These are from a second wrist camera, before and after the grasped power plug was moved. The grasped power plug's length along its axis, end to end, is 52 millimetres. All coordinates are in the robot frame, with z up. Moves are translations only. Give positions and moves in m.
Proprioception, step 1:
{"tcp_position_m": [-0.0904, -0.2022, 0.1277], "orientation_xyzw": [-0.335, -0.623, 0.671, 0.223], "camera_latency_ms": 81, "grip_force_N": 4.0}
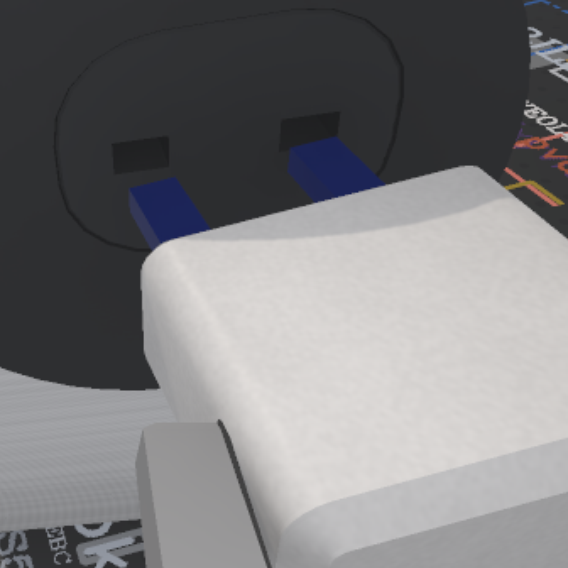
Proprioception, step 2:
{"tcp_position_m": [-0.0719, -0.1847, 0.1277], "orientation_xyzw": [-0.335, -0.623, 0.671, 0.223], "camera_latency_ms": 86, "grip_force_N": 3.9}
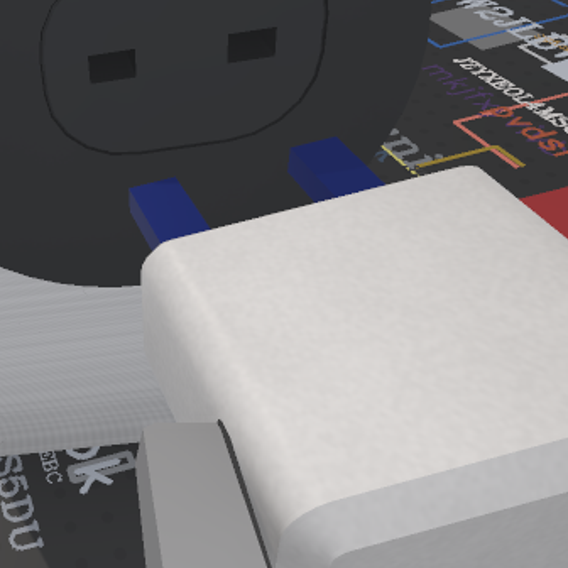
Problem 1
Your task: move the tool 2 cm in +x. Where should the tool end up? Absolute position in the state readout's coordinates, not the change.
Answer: [-0.0519, -0.1847, 0.1277]
